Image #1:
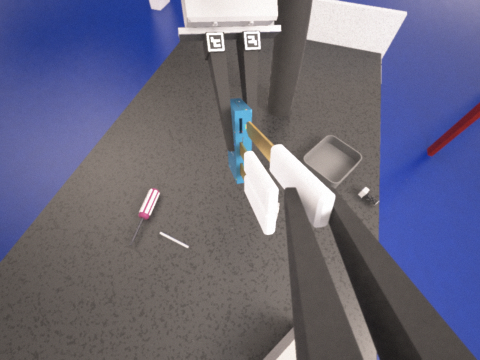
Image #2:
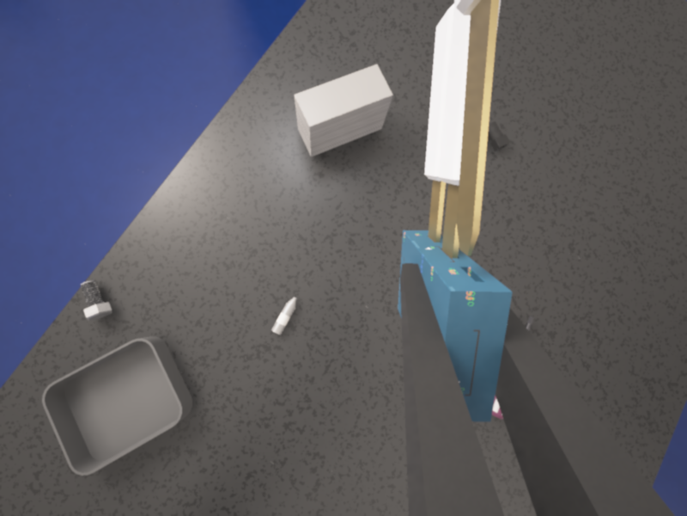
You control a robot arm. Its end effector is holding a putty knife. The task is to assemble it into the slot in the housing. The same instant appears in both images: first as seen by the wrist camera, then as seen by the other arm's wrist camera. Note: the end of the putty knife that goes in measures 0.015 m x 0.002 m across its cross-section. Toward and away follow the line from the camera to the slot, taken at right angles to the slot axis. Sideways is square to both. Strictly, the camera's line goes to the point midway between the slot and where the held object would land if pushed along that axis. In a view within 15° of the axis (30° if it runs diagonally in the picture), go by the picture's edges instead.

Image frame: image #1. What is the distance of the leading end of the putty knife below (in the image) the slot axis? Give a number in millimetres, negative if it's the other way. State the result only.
-2.5
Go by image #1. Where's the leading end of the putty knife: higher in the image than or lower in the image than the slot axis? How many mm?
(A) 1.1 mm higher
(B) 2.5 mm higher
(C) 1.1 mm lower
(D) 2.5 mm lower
B
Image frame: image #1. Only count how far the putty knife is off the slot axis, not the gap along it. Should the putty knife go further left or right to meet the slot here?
left
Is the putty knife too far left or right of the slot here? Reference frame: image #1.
right
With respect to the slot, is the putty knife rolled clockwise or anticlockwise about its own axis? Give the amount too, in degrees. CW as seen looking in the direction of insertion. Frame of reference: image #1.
0°
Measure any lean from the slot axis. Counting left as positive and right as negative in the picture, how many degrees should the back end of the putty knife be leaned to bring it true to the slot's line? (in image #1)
2°
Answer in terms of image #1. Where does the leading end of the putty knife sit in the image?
[246, 126]
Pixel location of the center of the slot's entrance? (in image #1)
[240, 126]
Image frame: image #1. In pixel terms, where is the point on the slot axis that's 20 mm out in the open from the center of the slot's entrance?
[246, 133]
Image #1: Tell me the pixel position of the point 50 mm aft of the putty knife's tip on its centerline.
[265, 147]
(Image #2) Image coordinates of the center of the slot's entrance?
[471, 273]
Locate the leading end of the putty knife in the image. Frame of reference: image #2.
[465, 252]
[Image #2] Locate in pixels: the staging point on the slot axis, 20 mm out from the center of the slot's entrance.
[479, 213]
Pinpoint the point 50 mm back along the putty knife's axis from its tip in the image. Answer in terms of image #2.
[478, 79]
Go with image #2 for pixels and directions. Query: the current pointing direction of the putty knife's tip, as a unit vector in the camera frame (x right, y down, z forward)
[0.03, 0.96, 0.28]
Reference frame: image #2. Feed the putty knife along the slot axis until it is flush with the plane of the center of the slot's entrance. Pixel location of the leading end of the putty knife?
[462, 275]
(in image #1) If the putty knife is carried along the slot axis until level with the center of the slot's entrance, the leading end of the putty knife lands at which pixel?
[244, 123]
